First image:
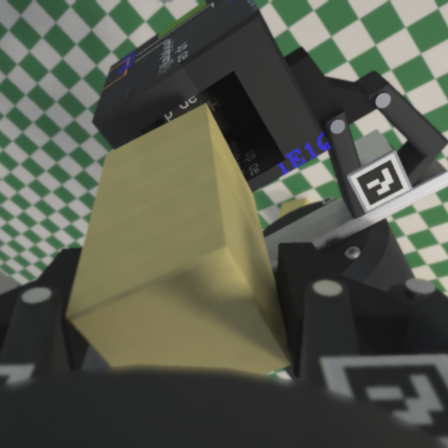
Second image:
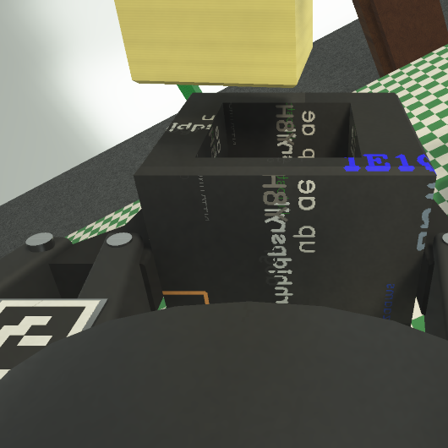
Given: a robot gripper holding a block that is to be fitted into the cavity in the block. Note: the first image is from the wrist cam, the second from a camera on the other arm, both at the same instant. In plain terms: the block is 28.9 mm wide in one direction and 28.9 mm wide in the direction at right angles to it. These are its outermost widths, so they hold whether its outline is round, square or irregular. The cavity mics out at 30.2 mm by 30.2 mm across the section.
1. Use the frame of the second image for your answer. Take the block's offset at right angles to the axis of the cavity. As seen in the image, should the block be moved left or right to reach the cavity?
Right
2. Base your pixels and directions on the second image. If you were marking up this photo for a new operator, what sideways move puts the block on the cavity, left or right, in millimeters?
Right, 9.1 mm
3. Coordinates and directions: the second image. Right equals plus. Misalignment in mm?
-9.1 mm
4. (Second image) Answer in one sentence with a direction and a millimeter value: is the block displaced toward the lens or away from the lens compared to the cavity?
It is displaced 3.8 mm away from the lens.
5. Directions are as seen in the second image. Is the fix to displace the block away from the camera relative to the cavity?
No
